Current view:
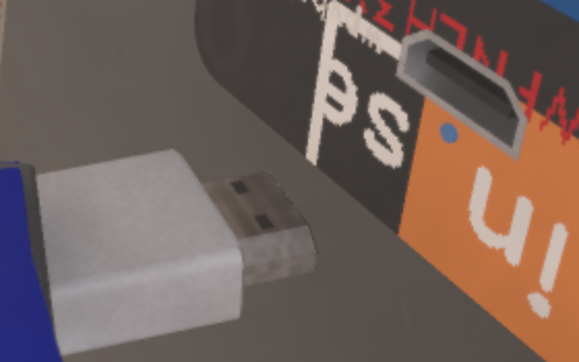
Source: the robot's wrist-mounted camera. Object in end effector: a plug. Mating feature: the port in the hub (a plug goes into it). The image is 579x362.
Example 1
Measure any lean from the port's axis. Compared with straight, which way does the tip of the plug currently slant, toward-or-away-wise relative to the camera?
Toward the camera

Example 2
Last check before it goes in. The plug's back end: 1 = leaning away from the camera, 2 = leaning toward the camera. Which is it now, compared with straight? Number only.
1

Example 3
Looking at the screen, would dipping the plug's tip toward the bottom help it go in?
No

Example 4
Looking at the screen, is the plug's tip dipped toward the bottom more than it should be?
Yes

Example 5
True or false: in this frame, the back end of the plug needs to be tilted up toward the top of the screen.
False

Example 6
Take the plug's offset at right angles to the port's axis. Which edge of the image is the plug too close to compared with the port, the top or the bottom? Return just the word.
bottom

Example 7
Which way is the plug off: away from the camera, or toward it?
away

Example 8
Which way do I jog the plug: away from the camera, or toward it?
toward

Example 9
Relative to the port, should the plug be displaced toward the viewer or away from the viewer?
Toward the viewer
